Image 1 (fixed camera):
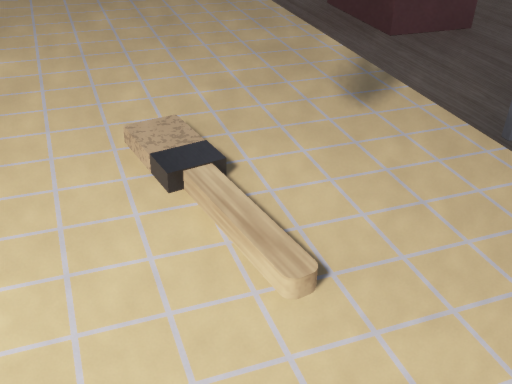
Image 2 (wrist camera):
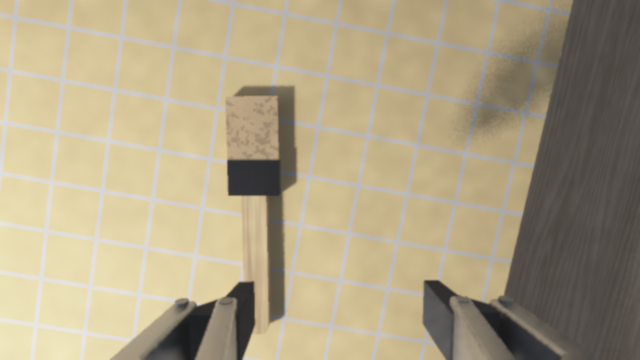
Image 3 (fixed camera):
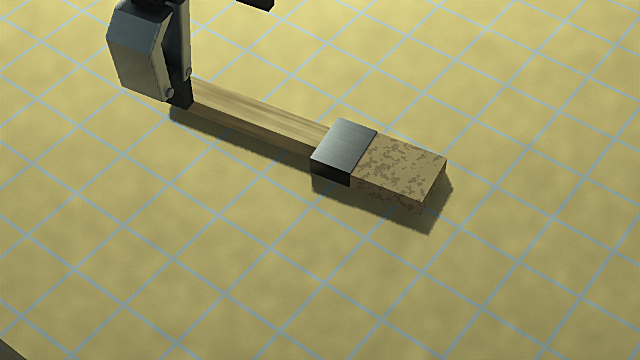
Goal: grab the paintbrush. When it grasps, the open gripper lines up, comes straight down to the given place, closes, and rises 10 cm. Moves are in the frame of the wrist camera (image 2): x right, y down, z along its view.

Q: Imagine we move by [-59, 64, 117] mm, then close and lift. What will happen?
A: It's held firmly, and lifts cleanly.

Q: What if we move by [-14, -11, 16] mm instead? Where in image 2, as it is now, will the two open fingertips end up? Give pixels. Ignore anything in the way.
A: [231, 267] and [382, 266]

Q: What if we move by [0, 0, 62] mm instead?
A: [275, 265] and [391, 264]
